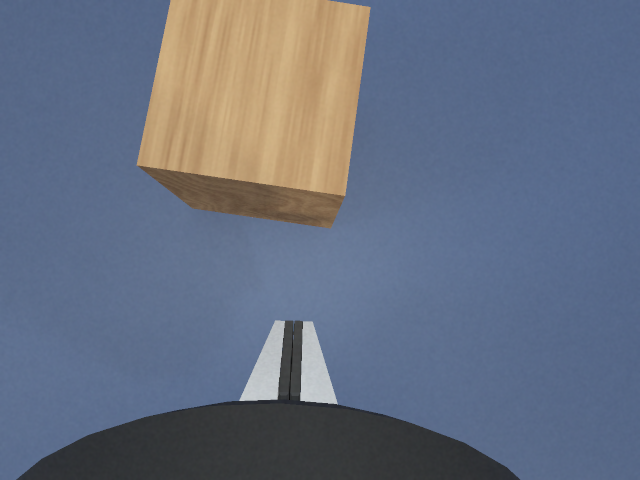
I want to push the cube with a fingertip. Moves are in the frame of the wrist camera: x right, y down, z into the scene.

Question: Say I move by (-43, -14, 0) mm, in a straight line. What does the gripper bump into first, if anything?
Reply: Nothing

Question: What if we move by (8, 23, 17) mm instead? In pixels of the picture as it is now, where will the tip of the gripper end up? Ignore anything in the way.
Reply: (322, 399)
